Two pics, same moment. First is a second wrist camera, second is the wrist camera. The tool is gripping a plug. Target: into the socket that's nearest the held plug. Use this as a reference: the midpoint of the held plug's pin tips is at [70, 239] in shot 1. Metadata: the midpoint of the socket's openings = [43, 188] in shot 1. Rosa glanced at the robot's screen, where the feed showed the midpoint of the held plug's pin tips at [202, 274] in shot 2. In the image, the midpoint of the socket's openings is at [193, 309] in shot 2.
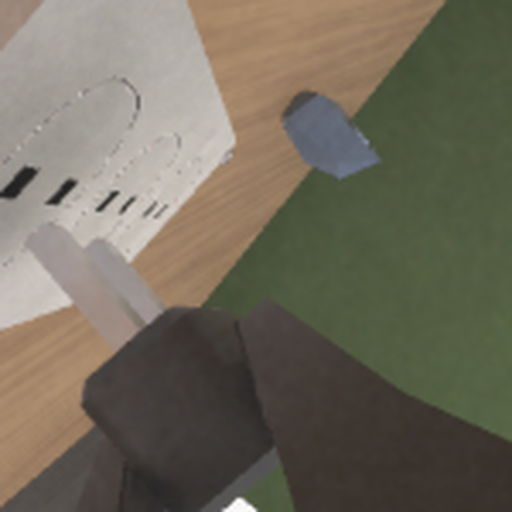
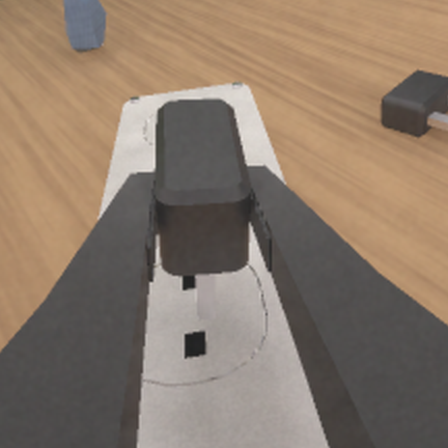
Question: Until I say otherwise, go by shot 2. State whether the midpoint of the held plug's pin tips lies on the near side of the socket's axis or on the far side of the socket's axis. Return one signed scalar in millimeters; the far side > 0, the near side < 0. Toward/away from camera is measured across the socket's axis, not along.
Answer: +4.7
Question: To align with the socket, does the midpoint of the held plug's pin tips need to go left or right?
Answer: Left
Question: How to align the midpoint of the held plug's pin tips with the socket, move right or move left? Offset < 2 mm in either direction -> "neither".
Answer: Left
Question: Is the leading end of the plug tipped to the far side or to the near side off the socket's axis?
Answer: Far side
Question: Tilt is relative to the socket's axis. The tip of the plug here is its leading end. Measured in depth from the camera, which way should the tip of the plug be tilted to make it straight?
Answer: Toward the camera
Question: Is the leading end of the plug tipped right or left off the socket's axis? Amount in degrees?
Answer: Left, 6°
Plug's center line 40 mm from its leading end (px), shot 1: [259, 463]
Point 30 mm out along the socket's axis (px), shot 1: [213, 341]
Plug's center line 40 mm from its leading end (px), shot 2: [198, 140]
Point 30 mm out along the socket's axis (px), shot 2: [173, 208]
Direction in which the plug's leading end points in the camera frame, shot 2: [-0.02, 0.85, 0.53]
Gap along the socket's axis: 6.2 mm
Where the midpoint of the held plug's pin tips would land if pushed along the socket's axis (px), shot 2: [206, 293]
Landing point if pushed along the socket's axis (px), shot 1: [35, 208]
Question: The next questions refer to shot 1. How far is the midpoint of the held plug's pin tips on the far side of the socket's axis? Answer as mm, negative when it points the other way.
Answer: +5.4
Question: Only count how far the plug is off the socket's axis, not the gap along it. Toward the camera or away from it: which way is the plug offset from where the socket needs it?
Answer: Away
